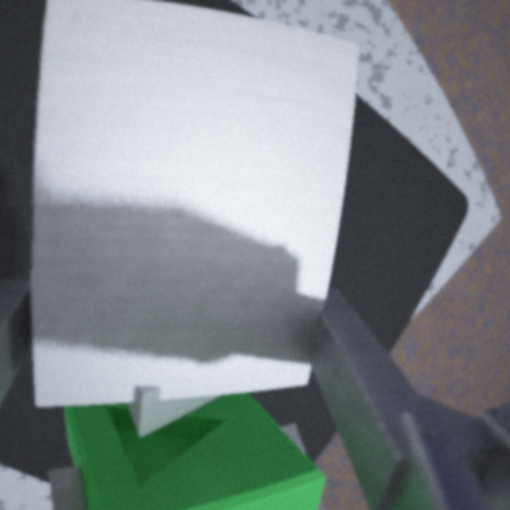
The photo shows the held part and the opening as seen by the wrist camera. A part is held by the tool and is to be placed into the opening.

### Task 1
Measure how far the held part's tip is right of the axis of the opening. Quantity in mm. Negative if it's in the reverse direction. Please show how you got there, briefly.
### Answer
Tip at [162, 395], opening at [157, 432]
Gap along the axis ≈ 13.2 mm
Pushed straight in, it lands at [161, 441]
Its miss has a component of 4.1 px right
Scale that way ≈ 4.25 px/mm
Offset = 4.1 / 4.25 = 1.0 mm
So: 1.0
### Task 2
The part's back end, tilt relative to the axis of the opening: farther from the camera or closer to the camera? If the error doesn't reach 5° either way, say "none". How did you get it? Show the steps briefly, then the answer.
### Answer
If it were straight, the part would be seen about 57° from end-on
It's seen about 58° from end-on
Its back end leans 58 - 57 = 1° farther from the camera, so its tip points closer to the camera
So: none
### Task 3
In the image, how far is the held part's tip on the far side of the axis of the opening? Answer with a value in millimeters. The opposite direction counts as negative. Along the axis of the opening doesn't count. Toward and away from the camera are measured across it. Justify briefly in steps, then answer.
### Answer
Tip at [162, 395], opening at [157, 432]
Gap along the axis ≈ 13.2 mm
Pushed straight in, it lands at [161, 441]
Its miss has a component of 8.8 px closer to the camera
Scale that way ≈ 2.58 px/mm
Offset = 8.8 / 2.58 = 3.4 mm
So: -3.4
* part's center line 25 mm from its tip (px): [172, 288]
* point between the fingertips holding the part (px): [169, 311]
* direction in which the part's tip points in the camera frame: [-0.08, 0.96, 0.28]
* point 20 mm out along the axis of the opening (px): [157, 360]
